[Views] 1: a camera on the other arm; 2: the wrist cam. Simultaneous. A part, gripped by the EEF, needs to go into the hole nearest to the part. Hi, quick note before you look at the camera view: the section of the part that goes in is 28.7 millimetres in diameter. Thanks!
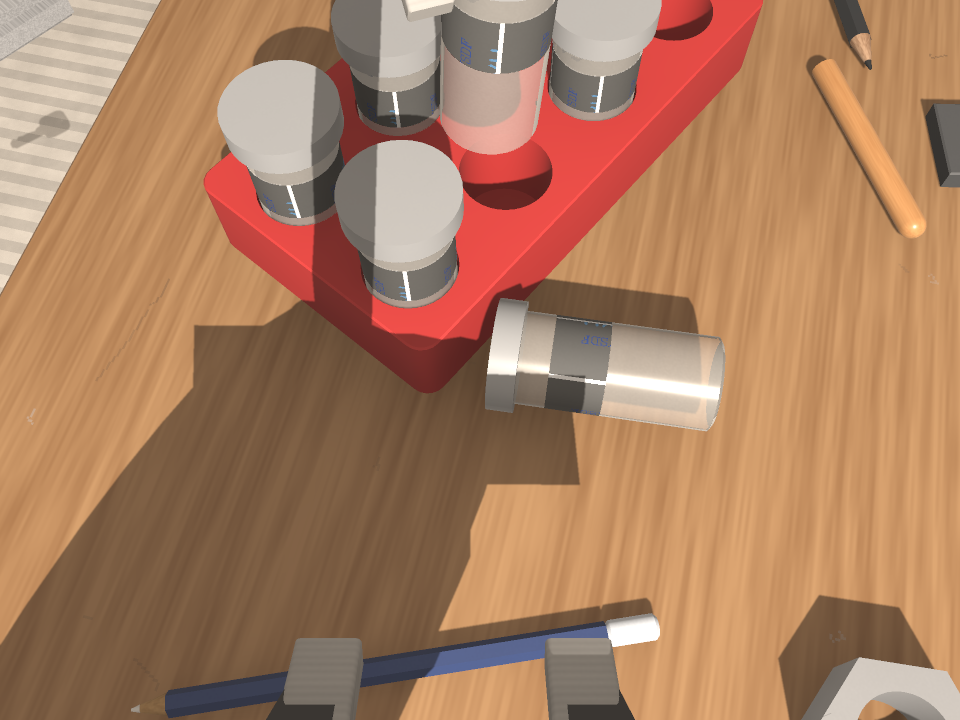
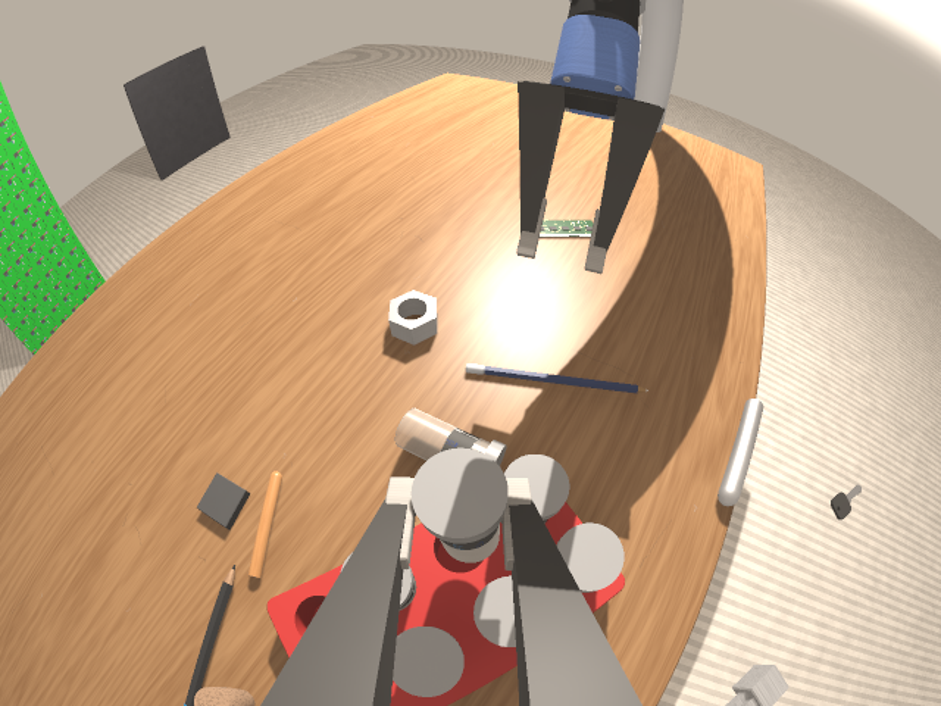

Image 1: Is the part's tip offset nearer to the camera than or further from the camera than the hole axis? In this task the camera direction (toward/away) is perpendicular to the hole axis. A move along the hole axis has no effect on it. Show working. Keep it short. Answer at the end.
Tip at (488, 116), hole at (505, 171)
Gap along the axis ≈ 28.7 mm
Pushed straight in, it lands at (489, 177)
Its miss has a component of 6.3 px nearer to the camera
Scale that way ≈ 2.54 px/mm
Offset = 6.3 / 2.54 = 2.5 mm
Answer: nearer
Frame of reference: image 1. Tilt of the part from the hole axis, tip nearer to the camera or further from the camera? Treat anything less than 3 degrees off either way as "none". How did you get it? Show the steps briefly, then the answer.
Tip at (488, 116)
30 mm back along its center line: (495, 40)
If it were straight, that would be at (488, 40)
The difference has a component of 0.1 px nearer to the camera
At about 2.86 px/mm, that's 0.1 / 2.86 = 0.0 mm
Its rear end leans asin(0.0 / 30) = 0° that way
Answer: none
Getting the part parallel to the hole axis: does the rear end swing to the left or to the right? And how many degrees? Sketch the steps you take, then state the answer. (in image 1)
Tip at (488, 116)
30 mm back along its center line: (495, 40)
If it were straight, that would be at (488, 40)
The difference has a component of 7.2 px to the right
At about 3.82 px/mm, that's 7.2 / 3.82 = 1.9 mm
Its rear end leans asin(1.9 / 30) = 4° that way, so its tip points to the left
Answer: 4 degrees left
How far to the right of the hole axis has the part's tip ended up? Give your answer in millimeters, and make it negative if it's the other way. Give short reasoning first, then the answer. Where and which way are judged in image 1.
Tip at (488, 116), hole at (505, 171)
Gap along the axis ≈ 28.7 mm
Pushed straight in, it lands at (489, 177)
Its miss has a component of 16.4 px to the left
Scale that way ≈ 3.13 px/mm
Offset = 16.4 / 3.13 = 5.2 mm
Answer: -5.2
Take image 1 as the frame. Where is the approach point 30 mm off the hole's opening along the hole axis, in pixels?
(506, 107)
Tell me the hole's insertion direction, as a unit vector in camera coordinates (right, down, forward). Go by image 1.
[0.01, 0.44, 0.90]
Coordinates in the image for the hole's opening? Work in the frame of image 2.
(460, 547)
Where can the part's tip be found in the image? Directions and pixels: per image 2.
(470, 535)
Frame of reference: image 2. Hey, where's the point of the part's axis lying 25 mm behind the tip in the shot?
(467, 522)
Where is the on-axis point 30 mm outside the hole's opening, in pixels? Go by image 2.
(458, 536)
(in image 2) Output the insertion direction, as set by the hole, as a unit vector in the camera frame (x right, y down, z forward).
[0.00, 0.60, 0.80]
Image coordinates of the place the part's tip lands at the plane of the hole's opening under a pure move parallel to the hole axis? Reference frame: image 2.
(470, 546)
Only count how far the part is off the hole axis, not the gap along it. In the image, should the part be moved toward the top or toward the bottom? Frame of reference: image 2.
Bottom
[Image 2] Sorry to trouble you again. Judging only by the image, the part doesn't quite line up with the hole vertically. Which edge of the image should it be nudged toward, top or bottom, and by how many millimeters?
Bottom, 0.7 mm
